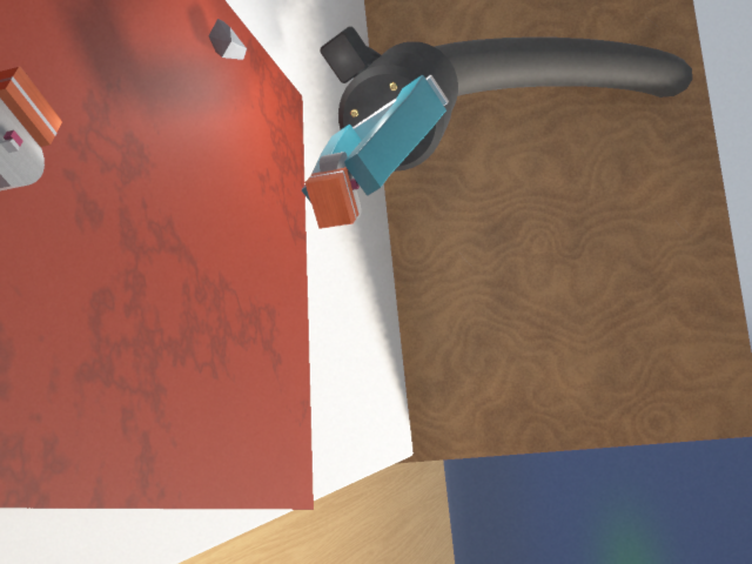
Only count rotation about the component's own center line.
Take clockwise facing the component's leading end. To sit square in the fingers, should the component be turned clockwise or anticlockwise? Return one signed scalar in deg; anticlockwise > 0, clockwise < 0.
+22
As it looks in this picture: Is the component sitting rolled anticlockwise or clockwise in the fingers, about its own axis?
Clockwise
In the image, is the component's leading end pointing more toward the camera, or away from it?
Toward
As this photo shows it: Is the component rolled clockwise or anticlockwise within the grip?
Clockwise
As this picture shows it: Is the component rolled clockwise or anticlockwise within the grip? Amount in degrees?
22° clockwise
